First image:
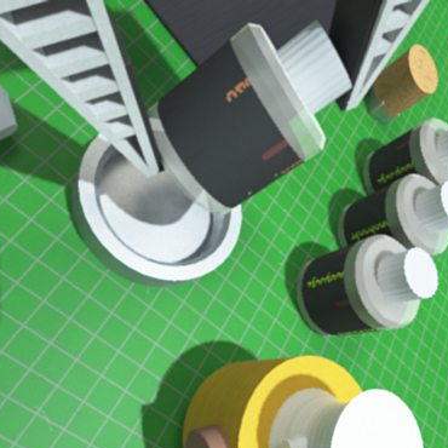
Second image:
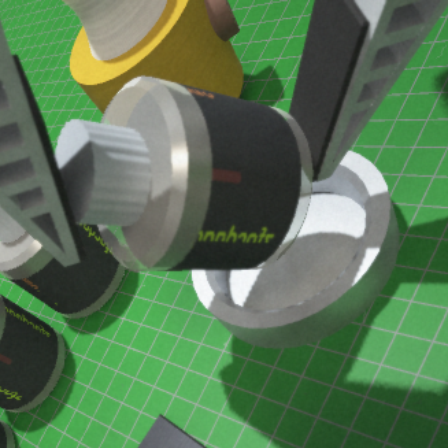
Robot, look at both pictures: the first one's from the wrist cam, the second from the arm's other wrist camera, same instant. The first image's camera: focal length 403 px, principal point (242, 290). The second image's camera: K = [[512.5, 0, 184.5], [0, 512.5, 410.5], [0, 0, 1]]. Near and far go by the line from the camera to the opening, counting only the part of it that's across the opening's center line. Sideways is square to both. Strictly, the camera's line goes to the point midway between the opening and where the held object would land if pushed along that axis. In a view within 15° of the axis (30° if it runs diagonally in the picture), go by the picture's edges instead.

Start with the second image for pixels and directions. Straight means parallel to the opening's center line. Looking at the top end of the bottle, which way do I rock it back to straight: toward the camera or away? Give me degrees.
Away from the camera, 13°
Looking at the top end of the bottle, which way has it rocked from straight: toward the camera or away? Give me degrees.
Toward the camera, 13°
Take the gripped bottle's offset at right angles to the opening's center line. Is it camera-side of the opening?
Yes.
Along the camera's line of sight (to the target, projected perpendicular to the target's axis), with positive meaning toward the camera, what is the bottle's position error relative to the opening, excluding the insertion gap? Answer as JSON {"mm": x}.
{"mm": 3}
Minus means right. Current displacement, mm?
-1 mm
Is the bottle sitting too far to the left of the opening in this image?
No
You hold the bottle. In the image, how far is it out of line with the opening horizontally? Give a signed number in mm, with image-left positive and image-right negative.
-1 mm
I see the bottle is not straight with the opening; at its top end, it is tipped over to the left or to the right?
It is tipped to the left.
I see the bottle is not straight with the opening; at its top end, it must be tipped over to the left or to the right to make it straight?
It must be tipped to the right.
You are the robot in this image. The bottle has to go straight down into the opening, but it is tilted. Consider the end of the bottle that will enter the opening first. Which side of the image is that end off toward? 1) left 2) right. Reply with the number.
2
